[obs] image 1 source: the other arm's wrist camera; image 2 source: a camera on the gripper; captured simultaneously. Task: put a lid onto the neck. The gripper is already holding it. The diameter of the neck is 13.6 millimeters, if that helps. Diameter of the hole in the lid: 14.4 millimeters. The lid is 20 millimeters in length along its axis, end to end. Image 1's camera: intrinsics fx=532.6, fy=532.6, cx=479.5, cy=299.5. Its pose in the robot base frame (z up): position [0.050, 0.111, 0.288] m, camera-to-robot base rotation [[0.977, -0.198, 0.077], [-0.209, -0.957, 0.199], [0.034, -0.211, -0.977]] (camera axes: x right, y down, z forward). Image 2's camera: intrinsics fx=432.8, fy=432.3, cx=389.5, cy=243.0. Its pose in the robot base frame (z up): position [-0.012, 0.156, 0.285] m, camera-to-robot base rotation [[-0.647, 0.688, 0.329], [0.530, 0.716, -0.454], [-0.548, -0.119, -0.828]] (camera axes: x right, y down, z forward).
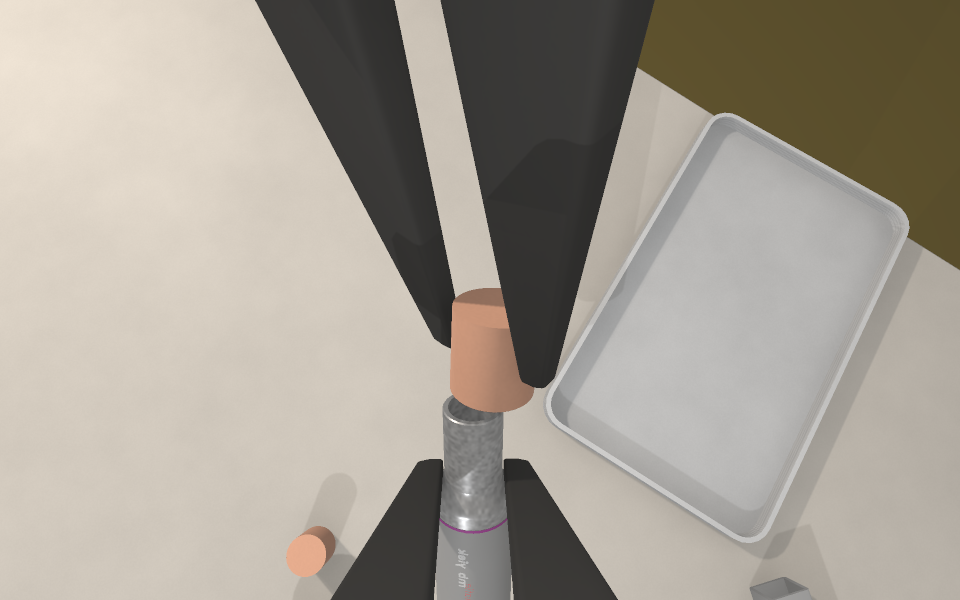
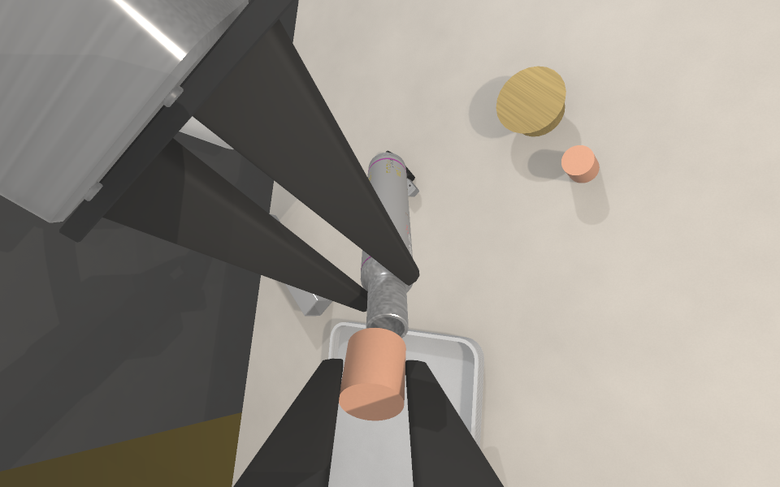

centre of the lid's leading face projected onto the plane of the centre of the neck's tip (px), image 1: x=491, y=406
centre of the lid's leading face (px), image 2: x=376, y=346
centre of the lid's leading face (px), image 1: x=491, y=387
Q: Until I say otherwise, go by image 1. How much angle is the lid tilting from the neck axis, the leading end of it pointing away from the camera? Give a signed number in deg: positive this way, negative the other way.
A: 2.1
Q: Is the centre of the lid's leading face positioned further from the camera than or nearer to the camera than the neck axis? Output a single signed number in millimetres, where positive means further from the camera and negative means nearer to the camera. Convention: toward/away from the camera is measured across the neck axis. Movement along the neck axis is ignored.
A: -0.2
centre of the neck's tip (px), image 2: x=387, y=328
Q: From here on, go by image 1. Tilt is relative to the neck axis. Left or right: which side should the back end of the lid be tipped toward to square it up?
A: Left
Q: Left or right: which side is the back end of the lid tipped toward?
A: Right
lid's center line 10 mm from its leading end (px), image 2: x=374, y=373
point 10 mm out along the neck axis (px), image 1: x=472, y=366
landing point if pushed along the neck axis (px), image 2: x=377, y=334
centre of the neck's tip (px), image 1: x=473, y=406
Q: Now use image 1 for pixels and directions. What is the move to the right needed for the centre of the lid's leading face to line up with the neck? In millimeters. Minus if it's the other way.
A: -4.1
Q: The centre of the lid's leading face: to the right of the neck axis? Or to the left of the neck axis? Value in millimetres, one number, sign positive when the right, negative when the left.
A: 4.1
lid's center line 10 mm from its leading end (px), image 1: x=494, y=347
